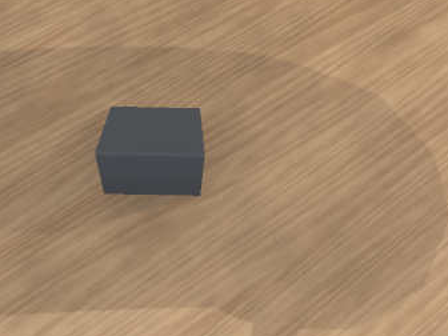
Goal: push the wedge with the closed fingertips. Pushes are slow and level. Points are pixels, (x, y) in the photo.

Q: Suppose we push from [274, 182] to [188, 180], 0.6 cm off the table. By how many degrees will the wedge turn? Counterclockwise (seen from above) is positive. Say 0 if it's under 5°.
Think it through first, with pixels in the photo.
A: In the photo, it goes mostly left.
The center of mass is at [152, 149]. Projected to the push's height, it's at [153, 157].
The push's line passes below the center of mass.
Pushing left, below the center of mass, turns it clockwise.
Answer: -26
